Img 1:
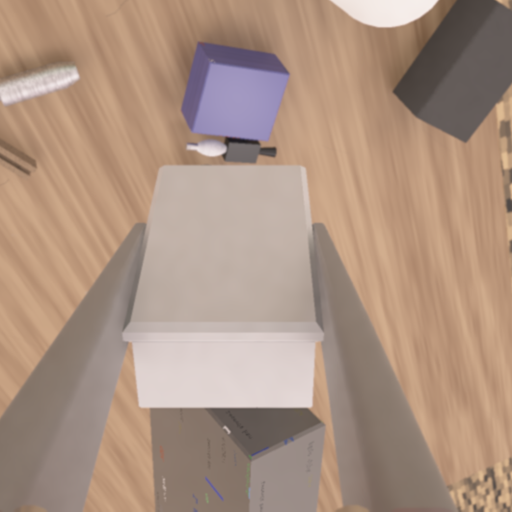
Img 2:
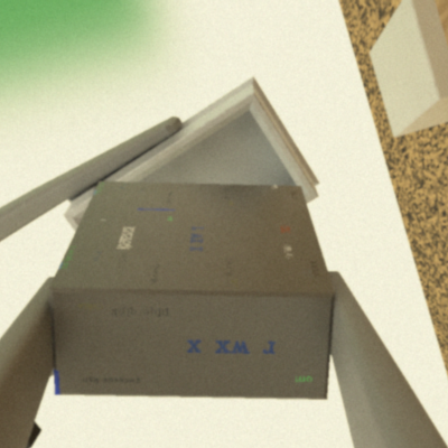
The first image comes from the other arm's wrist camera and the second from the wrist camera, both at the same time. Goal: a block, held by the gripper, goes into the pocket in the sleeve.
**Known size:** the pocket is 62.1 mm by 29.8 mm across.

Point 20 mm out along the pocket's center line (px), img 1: (231,370)
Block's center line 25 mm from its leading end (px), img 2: (198,252)
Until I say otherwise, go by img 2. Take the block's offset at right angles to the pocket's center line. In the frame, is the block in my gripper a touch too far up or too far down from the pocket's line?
up
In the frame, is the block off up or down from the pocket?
up
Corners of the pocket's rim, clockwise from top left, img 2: (81,219), (249,110), (301,192), (135,295)
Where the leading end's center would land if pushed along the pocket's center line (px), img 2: (202,200)
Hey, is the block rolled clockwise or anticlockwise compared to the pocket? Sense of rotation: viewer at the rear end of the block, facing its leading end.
Clockwise
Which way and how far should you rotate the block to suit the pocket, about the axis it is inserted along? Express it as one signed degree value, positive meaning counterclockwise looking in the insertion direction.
+34.2°
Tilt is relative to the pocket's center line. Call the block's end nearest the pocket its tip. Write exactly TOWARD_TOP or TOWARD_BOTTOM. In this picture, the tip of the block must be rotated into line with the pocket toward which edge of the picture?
TOWARD_BOTTOM
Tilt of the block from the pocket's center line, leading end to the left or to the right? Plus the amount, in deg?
0.7° left
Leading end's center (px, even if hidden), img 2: (199,223)
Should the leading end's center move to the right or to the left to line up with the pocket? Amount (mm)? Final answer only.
4 mm left
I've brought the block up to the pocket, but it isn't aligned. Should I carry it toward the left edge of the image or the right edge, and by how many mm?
The left edge, 4 mm
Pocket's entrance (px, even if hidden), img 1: (230,311)
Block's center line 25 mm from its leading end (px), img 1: (229,442)
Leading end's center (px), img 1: (230,378)
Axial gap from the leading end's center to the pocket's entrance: 26 mm
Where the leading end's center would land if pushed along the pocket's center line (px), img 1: (228,301)
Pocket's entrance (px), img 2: (190,206)
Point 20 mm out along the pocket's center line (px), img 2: (187,223)
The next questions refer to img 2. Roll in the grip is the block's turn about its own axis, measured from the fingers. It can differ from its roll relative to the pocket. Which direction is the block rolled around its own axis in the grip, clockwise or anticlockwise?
Clockwise
